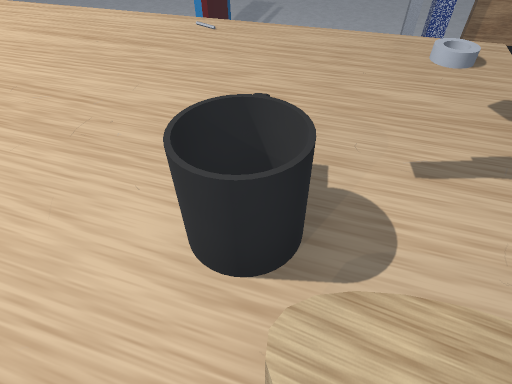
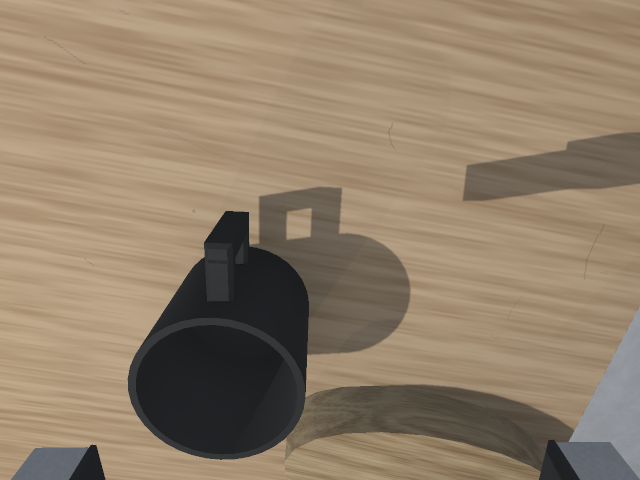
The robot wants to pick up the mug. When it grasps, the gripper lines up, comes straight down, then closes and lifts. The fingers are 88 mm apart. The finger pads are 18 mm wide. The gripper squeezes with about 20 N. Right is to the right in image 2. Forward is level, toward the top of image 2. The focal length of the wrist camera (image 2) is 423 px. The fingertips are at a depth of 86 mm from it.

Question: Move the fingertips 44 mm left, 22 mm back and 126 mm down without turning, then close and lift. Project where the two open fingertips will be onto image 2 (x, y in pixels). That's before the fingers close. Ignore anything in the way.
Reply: (144, 286) and (320, 284)

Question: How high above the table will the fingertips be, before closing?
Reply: 41 mm

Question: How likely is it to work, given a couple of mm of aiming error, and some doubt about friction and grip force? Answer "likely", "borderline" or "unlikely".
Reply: likely

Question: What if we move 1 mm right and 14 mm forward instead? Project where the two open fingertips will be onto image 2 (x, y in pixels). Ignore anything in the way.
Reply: (96, 424) and (557, 419)

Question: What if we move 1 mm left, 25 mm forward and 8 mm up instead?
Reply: (51, 409) and (588, 404)

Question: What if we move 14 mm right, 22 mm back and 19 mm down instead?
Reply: (207, 475) and (542, 471)

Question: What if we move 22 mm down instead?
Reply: (146, 399) and (496, 395)
